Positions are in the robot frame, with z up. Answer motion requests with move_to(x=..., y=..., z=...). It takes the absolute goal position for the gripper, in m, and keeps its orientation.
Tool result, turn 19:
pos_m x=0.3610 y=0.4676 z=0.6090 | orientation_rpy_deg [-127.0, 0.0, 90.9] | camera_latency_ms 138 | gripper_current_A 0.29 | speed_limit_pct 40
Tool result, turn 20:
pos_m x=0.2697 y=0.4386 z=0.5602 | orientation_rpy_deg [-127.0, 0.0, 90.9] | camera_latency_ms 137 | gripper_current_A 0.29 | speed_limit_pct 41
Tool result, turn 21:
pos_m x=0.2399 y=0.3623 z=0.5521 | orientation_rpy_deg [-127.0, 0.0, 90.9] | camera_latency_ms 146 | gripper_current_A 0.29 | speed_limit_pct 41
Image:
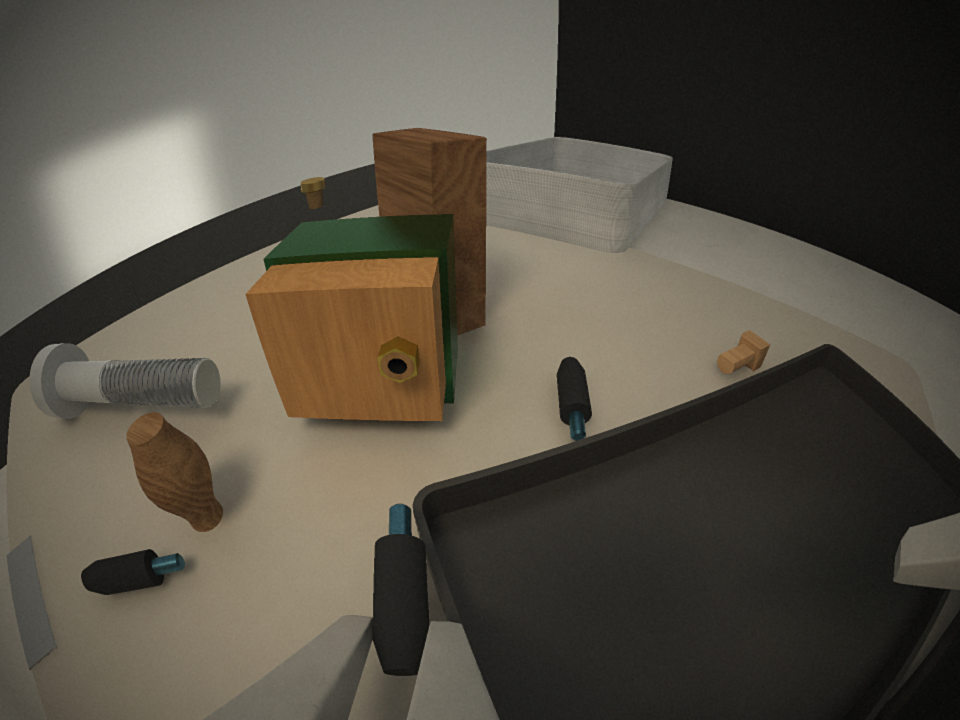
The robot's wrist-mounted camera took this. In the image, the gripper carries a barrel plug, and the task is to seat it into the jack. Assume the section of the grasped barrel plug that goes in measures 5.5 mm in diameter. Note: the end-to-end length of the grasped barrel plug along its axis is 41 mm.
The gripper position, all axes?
x=0.2399 y=0.3623 z=0.5521
